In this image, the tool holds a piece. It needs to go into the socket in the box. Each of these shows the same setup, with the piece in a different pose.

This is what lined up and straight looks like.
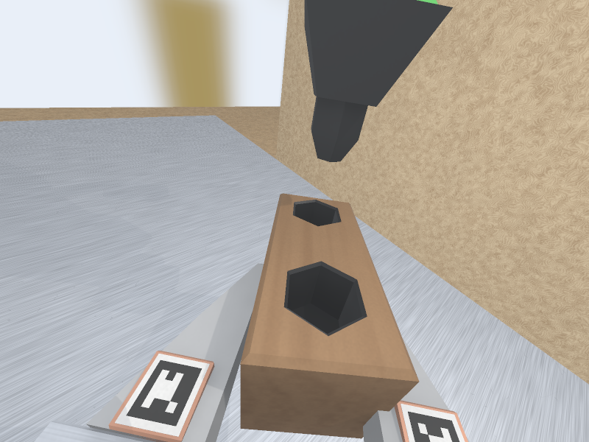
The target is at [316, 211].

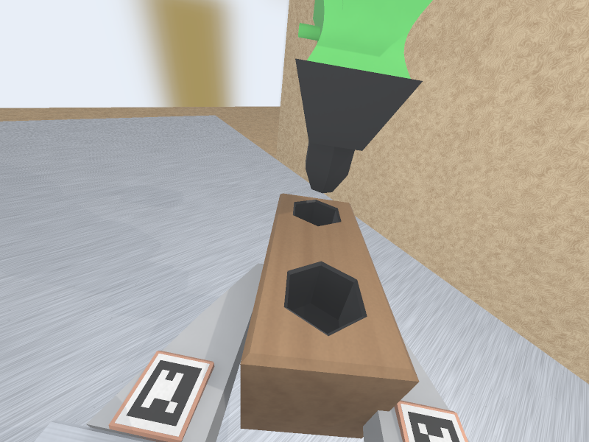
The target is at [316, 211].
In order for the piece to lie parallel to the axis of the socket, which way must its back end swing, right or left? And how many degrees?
0 degrees
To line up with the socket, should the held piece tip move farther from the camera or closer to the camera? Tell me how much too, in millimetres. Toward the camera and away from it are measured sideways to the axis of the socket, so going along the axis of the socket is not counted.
0.8 mm closer
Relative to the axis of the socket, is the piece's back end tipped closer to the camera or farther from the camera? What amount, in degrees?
0 degrees
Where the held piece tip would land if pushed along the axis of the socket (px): [316, 210]

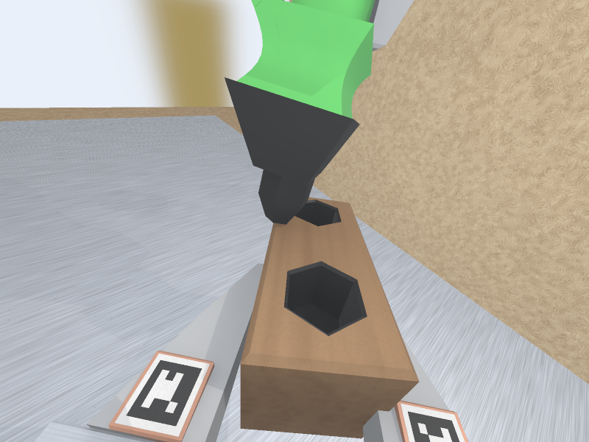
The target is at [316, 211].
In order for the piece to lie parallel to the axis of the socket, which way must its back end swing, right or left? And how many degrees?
8 degrees left
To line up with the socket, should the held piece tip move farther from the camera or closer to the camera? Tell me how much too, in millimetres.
14.4 mm farther
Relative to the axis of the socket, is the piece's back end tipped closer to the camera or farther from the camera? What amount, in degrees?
5 degrees farther
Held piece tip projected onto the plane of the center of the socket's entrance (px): [277, 220]

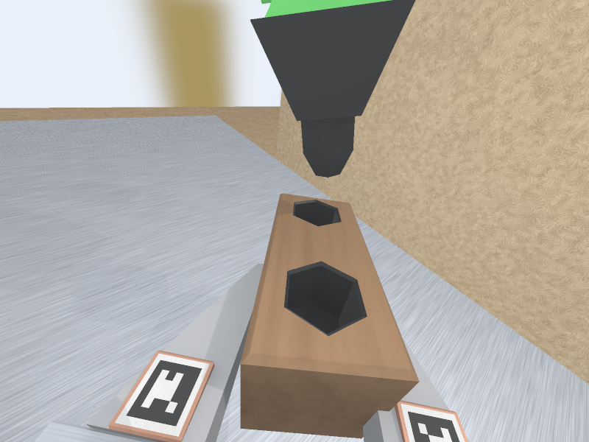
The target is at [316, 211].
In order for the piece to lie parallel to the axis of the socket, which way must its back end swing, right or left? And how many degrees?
13 degrees right
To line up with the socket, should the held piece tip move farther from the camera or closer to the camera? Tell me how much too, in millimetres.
6.6 mm farther
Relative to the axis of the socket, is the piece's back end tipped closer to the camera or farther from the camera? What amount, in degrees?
3 degrees closer
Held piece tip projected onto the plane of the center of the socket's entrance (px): [317, 218]

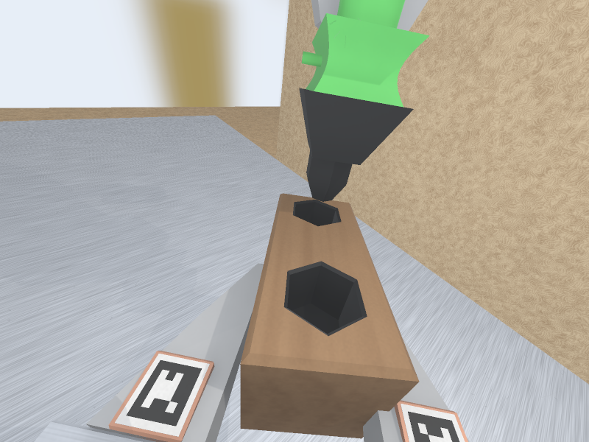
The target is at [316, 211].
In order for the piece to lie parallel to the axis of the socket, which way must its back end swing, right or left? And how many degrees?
0 degrees
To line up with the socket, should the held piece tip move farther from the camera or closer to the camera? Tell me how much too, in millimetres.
6.3 mm closer
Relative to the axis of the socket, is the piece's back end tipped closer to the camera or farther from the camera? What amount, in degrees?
0 degrees
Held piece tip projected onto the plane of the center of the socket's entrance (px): [319, 206]

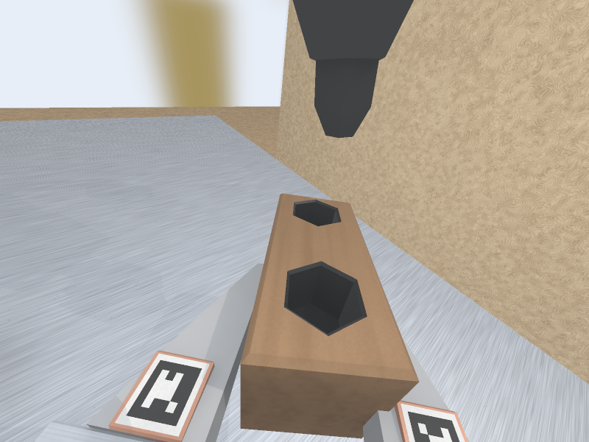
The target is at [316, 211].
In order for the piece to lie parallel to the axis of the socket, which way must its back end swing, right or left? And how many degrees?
8 degrees right
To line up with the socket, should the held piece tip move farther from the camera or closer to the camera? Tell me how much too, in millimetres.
7.3 mm farther
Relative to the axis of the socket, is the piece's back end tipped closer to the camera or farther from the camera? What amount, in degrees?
4 degrees closer
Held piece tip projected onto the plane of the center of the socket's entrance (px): [319, 219]

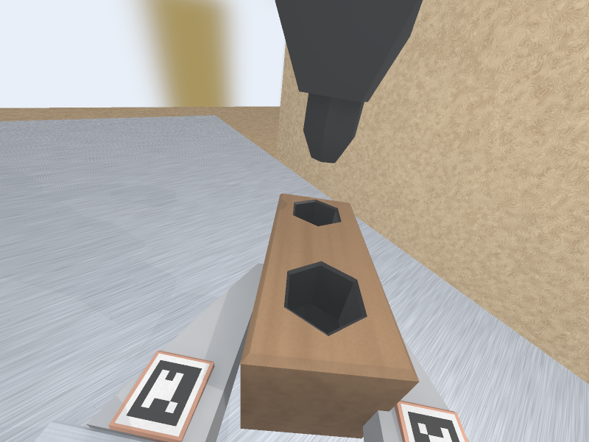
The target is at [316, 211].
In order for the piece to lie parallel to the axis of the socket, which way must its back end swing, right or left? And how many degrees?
0 degrees
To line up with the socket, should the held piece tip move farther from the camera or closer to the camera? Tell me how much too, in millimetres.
5.0 mm farther
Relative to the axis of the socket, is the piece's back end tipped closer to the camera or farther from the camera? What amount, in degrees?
0 degrees
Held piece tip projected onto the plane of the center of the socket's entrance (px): [312, 215]
